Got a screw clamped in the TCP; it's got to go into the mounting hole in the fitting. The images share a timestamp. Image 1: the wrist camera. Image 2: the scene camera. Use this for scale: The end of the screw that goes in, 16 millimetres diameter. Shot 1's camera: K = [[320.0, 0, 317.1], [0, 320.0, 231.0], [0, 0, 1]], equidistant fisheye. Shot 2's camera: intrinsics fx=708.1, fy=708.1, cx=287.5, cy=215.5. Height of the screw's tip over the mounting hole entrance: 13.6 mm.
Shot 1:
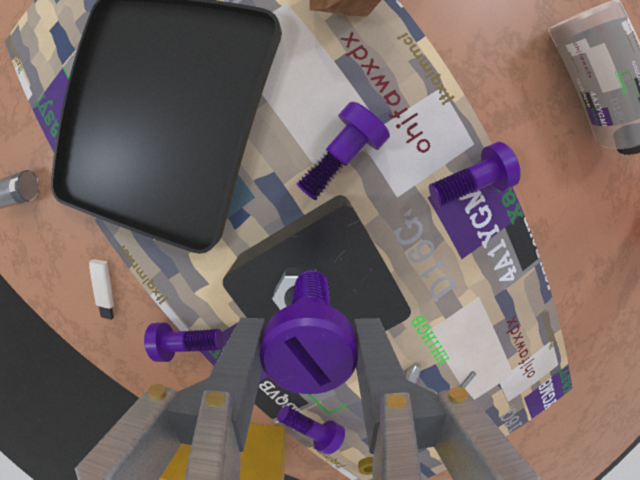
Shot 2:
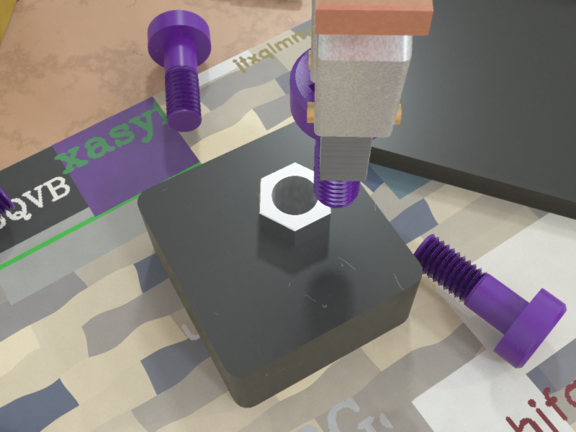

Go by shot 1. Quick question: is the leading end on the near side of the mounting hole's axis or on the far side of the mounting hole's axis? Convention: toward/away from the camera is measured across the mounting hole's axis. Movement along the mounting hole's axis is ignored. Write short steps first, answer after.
Shot 1: leading end at (311, 285), mounting hole at (300, 299)
Shot 2: leading end at (336, 189), mounting hole at (294, 195)
Let g be the gap along the axis, d the offset away from shot 1's camera, and s the offset to the right in shot 1
s ≈ 4.9 mm
In shot 1 it looks -7.0 mm out along the axis: 0.46 g + 0.89 d - 0.03 s = -7.0
In shot 2 it looks 14.1 mm across the axis (right is positive): -0.99 d - 0.12 s = 14.1
Solving: g = 13.8 mm, d = -14.8 mm
Answer: near side
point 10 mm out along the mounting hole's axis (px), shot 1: (299, 308)
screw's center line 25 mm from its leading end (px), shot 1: (310, 311)
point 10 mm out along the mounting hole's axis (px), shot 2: (294, 179)
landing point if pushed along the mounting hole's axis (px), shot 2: (334, 210)
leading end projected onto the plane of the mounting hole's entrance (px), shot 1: (312, 274)
